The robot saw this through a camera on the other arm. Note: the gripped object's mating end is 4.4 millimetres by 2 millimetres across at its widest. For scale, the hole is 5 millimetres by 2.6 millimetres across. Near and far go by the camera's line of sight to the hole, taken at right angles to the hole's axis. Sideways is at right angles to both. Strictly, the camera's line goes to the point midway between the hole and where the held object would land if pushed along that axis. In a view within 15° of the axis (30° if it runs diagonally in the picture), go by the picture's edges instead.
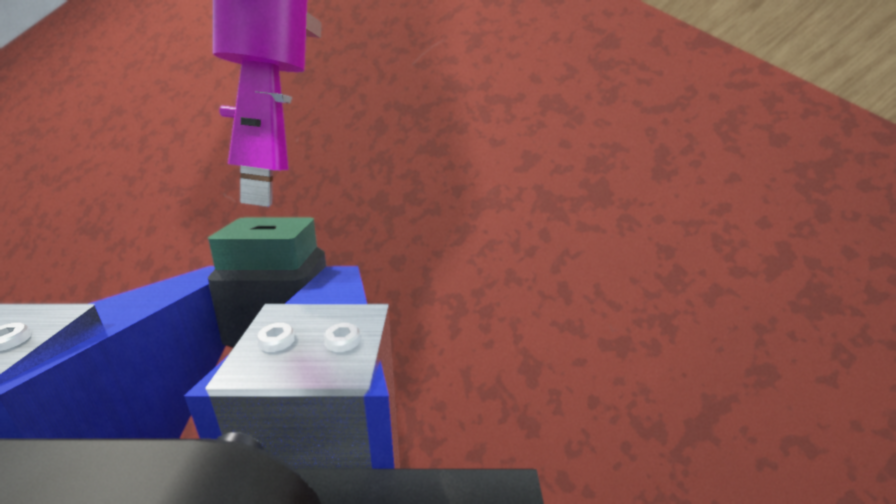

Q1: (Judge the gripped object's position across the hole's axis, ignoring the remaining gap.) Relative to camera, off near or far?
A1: Near
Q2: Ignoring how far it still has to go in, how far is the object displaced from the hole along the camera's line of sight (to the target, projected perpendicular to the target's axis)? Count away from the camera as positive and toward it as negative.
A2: -24 mm
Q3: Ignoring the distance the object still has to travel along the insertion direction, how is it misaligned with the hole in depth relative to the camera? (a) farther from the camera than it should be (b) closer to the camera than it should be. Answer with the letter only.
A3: b
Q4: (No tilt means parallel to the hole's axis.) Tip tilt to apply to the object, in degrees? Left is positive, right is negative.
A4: -9.4°
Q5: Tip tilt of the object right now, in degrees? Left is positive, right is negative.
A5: +9.4°
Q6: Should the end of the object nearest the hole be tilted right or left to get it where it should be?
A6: right
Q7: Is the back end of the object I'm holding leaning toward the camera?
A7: No.
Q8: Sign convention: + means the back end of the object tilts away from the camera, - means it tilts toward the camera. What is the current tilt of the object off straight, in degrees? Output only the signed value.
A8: +4.2
